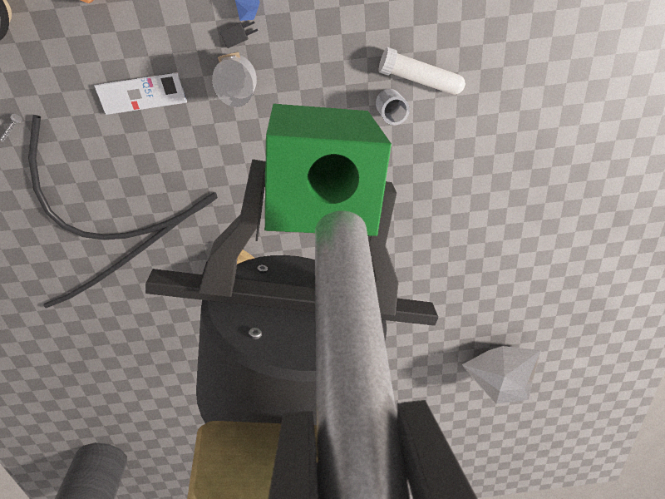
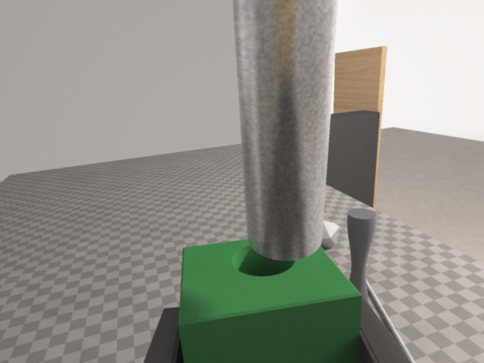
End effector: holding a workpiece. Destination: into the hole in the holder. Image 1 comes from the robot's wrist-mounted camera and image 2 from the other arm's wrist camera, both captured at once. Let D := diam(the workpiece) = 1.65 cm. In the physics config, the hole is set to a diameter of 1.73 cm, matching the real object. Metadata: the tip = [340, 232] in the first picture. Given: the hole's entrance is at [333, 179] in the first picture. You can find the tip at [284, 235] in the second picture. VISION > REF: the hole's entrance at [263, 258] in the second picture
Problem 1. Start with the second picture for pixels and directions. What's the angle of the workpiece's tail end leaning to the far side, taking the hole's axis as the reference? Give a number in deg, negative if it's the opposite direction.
-10
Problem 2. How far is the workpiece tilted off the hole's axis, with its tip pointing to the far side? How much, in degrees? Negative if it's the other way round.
10
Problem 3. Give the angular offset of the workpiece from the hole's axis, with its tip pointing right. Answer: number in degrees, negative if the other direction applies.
-1
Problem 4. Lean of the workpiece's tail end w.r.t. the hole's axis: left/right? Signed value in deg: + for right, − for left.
1
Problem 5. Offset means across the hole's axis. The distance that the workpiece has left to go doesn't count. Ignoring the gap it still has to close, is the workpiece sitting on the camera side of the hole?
Yes
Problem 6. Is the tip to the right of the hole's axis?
Yes
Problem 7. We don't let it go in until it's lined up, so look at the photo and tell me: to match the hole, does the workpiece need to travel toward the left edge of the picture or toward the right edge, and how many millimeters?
Toward the left edge, 5.4 mm
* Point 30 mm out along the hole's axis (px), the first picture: [341, 218]
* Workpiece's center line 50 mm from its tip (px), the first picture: [351, 363]
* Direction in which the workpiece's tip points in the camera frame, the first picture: [-0.04, -0.63, 0.77]
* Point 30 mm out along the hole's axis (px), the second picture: [257, 150]
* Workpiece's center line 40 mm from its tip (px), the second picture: [284, 41]
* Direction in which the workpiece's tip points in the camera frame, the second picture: [0.06, 0.89, 0.45]
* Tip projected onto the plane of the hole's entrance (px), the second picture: [285, 284]
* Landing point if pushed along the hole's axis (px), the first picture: [337, 215]
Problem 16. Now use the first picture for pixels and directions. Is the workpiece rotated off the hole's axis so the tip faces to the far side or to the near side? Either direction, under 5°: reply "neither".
Near side
